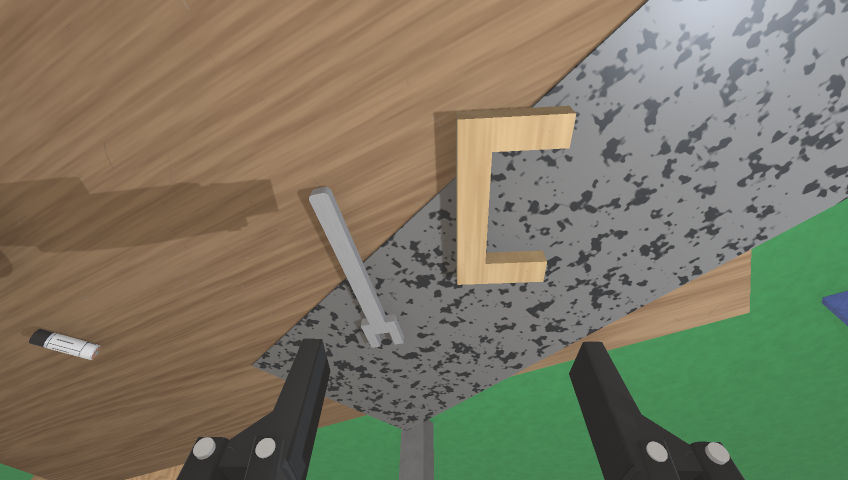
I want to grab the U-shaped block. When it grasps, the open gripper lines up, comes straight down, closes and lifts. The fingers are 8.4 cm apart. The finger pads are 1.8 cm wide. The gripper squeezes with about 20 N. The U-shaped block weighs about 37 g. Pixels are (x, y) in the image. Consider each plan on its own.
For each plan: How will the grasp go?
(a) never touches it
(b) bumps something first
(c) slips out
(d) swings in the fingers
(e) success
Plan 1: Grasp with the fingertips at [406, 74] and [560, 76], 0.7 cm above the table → a
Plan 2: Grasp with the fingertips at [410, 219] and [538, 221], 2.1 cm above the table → a
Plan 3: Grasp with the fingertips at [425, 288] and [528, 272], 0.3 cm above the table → b
